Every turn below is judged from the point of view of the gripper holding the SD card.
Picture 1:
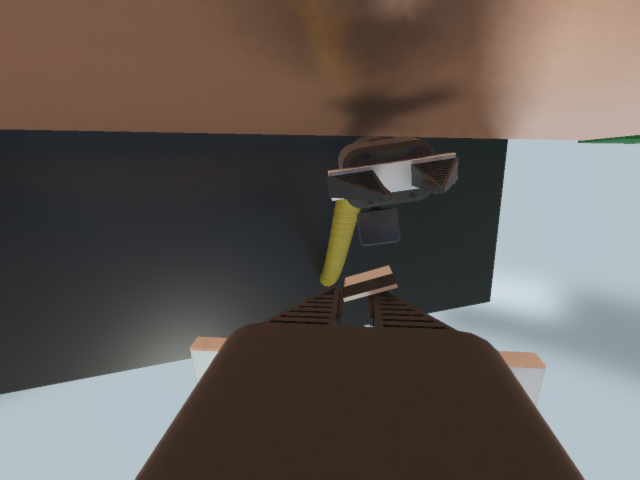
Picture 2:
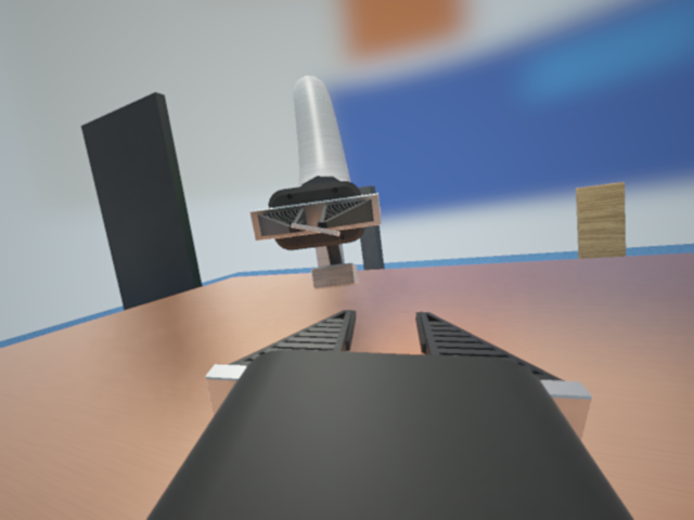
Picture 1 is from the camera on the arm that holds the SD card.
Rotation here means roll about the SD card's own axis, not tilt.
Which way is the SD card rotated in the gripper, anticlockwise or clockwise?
Anticlockwise
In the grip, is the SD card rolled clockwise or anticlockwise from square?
Anticlockwise
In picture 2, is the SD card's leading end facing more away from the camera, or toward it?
Toward
